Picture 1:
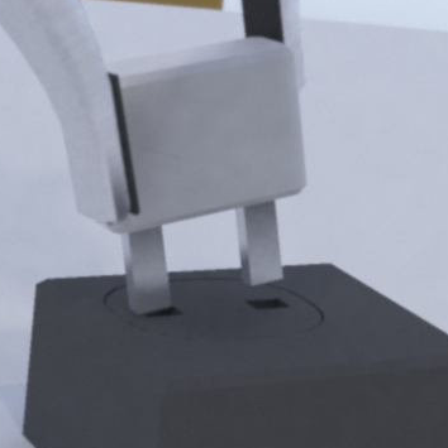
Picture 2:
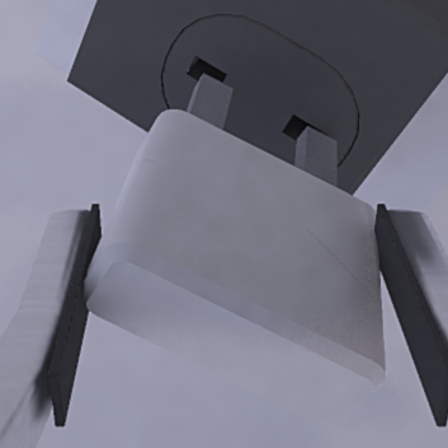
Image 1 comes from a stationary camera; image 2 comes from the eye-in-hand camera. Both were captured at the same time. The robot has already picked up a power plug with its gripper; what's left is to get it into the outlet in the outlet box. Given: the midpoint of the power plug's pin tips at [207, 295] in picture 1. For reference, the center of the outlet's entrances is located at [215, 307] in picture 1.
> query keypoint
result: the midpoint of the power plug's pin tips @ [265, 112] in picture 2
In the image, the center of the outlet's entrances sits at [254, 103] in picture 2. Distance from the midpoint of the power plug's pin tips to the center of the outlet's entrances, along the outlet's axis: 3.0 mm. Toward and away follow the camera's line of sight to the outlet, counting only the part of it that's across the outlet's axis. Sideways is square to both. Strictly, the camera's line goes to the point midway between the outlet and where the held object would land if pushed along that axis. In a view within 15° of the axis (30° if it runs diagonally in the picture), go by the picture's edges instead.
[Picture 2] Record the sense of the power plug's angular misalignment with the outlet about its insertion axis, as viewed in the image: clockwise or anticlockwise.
clockwise
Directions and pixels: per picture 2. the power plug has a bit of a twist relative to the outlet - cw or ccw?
cw
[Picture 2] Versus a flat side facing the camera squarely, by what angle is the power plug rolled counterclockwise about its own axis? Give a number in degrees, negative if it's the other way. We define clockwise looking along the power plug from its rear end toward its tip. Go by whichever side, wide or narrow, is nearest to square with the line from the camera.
-20
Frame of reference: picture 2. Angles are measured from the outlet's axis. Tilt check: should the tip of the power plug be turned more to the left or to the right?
right
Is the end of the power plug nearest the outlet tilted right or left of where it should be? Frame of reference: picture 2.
left
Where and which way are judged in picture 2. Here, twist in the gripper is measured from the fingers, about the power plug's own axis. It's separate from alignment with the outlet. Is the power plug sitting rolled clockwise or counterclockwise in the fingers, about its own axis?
clockwise
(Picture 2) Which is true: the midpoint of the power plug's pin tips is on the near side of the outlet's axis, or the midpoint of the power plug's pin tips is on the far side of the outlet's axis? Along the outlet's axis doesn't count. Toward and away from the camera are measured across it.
near side
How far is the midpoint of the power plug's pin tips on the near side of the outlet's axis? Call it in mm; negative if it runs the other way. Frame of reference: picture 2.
+1.4
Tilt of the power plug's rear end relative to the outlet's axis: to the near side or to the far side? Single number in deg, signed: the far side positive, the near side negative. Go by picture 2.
+5
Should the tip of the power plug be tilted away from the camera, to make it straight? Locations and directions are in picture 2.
Yes
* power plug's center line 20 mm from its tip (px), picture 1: [195, 189]
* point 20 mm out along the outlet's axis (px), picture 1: [227, 201]
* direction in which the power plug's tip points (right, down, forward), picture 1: [0.08, 0.96, 0.25]
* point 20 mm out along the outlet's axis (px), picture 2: [221, 163]
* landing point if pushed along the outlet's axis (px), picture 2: [269, 104]
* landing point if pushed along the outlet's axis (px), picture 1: [205, 311]
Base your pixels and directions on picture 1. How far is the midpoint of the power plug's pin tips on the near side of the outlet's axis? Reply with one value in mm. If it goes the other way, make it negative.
+2.6
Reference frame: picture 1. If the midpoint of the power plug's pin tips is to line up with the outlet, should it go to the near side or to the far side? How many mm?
2.6 mm to the far side
